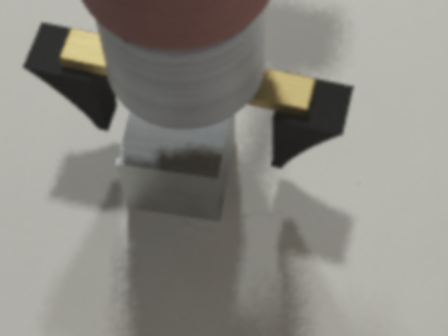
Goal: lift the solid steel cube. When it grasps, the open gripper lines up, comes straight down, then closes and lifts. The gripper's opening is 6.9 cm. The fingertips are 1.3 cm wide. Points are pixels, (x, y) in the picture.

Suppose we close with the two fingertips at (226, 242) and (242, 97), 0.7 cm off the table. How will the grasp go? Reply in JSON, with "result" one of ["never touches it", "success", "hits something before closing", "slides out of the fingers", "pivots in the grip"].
{"result": "success"}
